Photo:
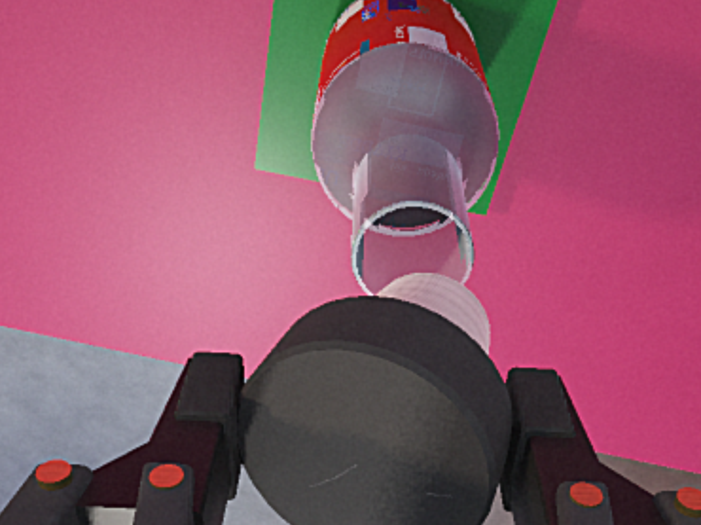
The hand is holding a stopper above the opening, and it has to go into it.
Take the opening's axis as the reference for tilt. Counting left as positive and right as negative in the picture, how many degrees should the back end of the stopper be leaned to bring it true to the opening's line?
-17°
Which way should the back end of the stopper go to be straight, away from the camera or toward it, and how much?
Away from the camera, 7 degrees.
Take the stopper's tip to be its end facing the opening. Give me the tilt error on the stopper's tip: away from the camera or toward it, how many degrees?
Away from the camera, 7°
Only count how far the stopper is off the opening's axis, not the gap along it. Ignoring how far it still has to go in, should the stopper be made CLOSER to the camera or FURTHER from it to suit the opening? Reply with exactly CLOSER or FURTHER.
FURTHER
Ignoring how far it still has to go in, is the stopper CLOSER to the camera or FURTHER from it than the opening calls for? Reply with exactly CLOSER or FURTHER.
CLOSER
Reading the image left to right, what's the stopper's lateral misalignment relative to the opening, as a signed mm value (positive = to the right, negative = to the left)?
+3 mm
